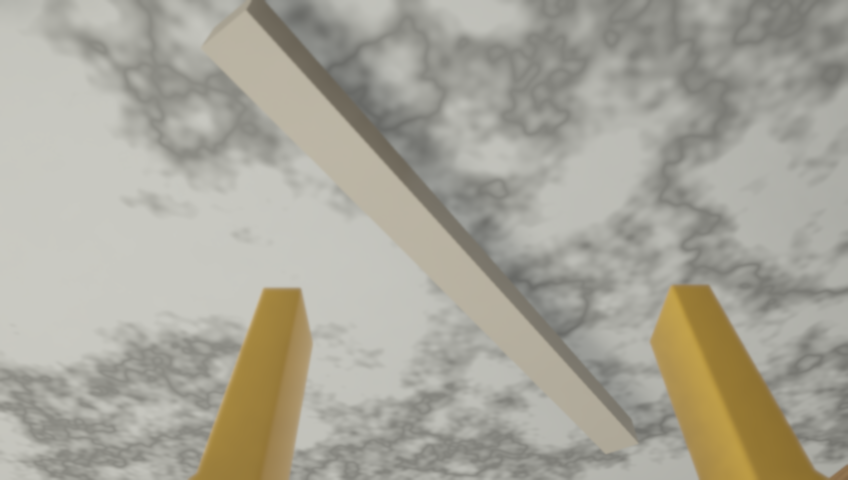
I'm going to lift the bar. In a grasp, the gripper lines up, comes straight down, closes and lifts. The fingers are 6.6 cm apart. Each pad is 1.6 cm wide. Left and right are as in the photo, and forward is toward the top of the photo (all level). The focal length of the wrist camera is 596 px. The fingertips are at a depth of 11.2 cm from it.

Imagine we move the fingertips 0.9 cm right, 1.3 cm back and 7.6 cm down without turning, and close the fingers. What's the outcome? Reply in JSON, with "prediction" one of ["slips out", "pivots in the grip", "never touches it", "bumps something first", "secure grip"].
{"prediction": "bumps something first"}
